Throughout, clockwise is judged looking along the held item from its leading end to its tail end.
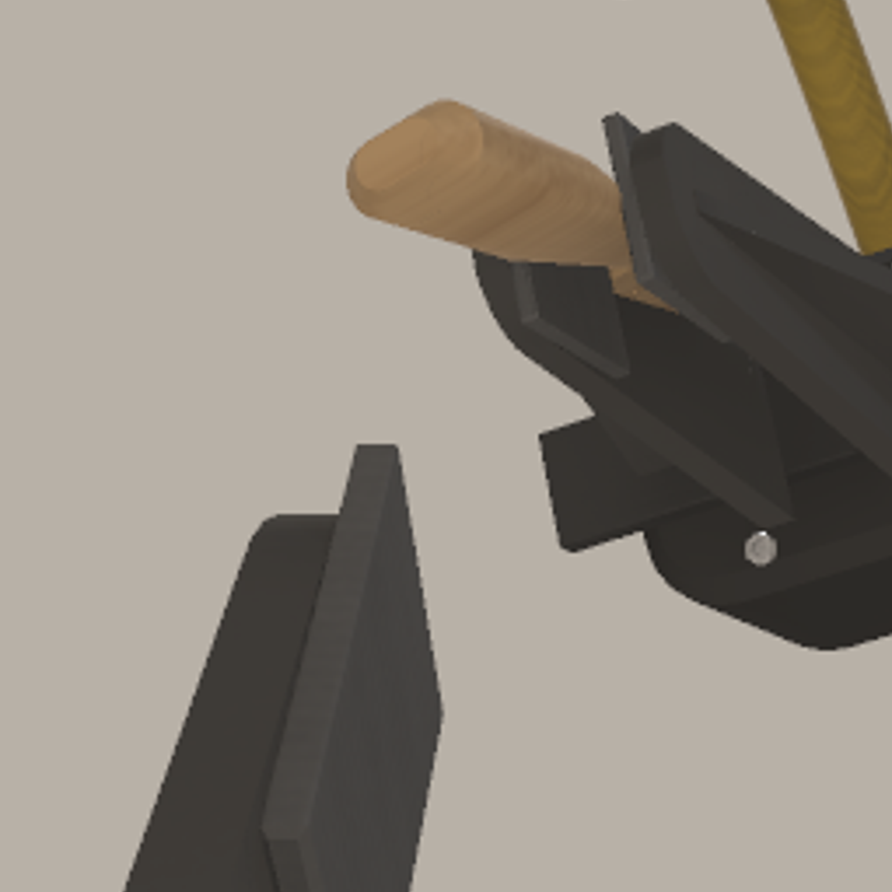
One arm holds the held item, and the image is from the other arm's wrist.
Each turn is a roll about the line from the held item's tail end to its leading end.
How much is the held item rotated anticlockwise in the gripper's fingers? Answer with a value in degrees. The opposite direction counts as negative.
11
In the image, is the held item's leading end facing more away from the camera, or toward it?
toward
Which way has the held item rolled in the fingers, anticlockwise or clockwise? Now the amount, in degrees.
anticlockwise, 11 deg
